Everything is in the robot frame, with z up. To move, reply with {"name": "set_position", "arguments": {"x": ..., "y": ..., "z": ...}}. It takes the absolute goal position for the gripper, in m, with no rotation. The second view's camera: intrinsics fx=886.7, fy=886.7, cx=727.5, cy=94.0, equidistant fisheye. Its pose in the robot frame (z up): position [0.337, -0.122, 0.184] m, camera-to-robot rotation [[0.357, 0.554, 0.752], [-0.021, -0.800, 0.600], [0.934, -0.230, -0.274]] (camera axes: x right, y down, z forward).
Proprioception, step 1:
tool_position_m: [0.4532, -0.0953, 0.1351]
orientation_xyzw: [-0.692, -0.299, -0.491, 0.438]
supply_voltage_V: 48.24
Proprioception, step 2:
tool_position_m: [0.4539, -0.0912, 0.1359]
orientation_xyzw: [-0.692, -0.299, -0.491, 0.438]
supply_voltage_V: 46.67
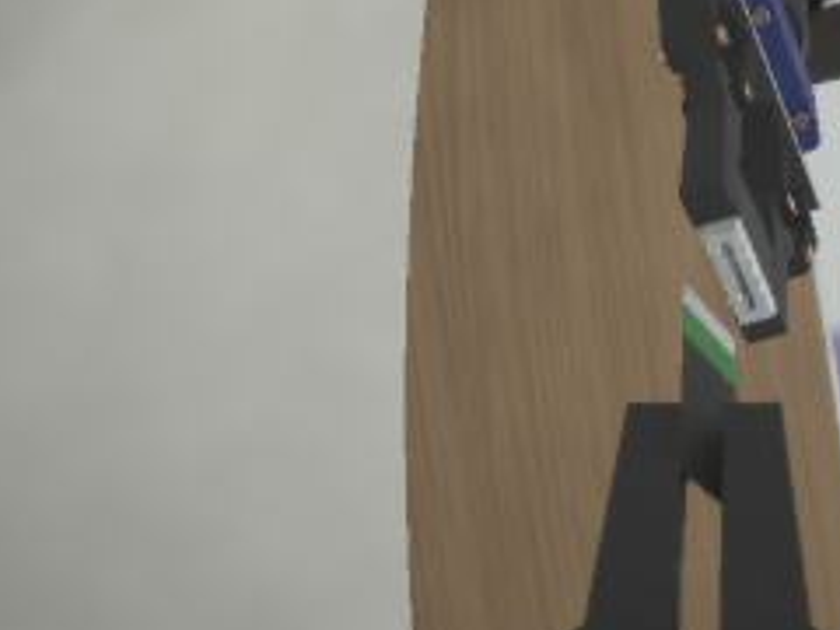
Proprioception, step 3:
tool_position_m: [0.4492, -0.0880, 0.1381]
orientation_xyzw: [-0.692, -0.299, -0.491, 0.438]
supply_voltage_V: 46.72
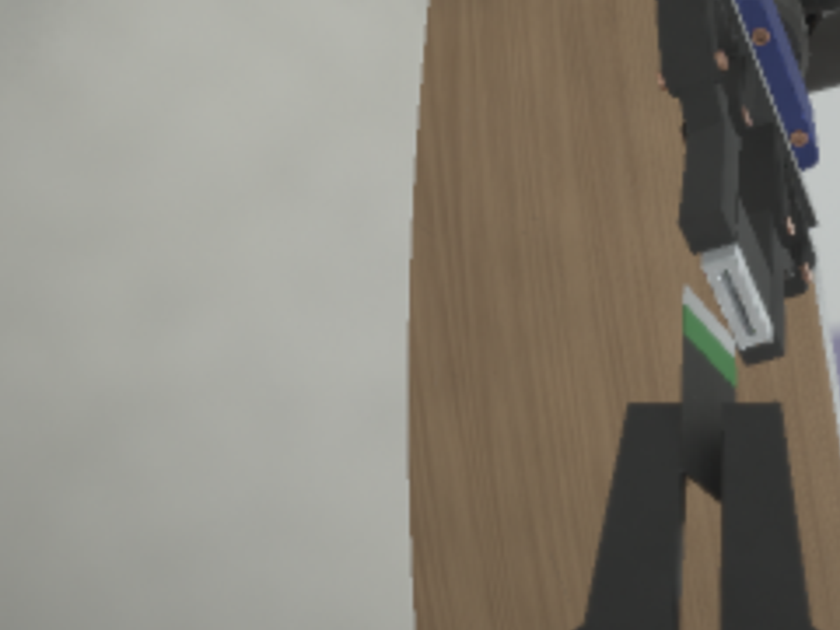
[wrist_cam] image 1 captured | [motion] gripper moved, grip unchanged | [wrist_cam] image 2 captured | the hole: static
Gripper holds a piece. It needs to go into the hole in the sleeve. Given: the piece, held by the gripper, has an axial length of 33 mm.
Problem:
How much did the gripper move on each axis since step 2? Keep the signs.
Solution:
[-0.0047, 0.0032, 0.0022]
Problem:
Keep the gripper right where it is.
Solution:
{"name": "set_position", "arguments": {"x": 0.4492, "y": -0.0880, "z": 0.1381}}
